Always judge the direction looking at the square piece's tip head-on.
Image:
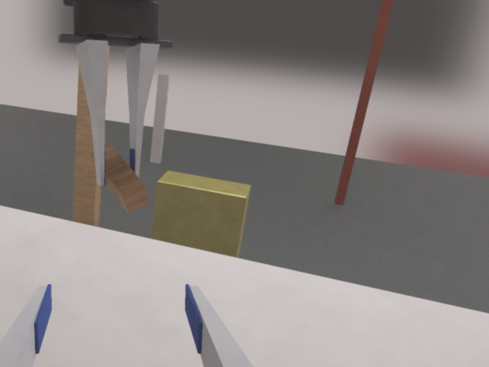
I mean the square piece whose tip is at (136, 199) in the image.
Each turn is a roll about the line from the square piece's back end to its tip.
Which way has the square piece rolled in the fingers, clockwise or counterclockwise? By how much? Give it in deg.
counterclockwise, 25 deg
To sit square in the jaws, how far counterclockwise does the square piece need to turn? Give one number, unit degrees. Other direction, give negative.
-25
